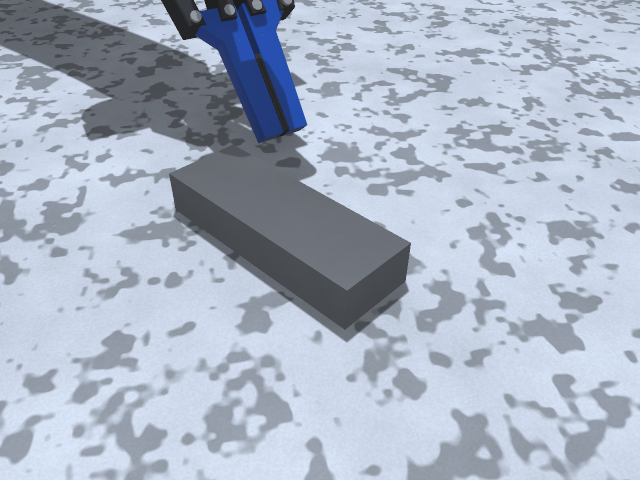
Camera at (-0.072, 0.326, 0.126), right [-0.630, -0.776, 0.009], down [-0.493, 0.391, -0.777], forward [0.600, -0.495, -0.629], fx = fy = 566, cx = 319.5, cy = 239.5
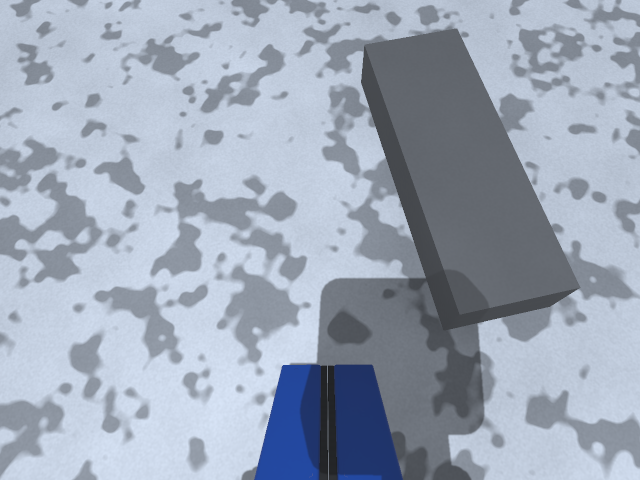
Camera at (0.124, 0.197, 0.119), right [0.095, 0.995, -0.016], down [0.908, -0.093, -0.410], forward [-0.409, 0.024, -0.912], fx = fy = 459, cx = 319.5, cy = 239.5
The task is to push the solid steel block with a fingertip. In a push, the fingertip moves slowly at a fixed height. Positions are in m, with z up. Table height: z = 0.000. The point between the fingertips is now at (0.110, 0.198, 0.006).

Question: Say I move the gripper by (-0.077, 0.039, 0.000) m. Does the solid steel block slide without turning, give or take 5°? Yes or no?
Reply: No

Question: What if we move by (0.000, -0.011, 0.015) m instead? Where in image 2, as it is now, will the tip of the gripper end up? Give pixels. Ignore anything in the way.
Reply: (276, 378)

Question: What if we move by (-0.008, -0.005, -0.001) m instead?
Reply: (302, 352)

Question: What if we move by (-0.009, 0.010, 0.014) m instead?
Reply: (367, 327)

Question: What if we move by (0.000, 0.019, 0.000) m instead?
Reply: (406, 374)
